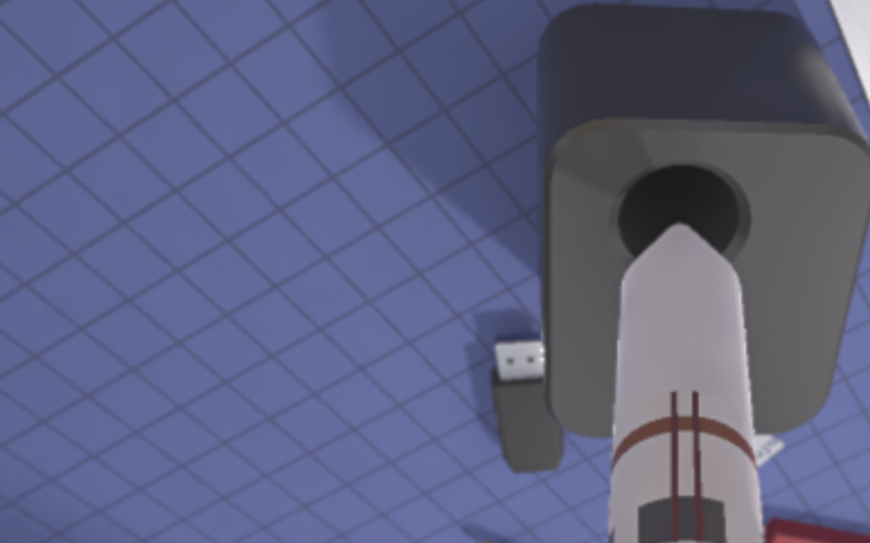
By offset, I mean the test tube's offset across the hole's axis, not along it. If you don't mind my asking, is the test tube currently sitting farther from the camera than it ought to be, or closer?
closer

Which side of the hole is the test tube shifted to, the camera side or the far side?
The camera side, 1 mm.

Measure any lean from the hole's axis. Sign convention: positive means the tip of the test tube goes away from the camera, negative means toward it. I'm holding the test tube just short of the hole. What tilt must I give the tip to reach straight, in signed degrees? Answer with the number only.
-2

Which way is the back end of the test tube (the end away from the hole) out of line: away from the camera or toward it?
Toward it

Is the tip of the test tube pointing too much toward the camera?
No

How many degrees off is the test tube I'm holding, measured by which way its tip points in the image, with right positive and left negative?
6°
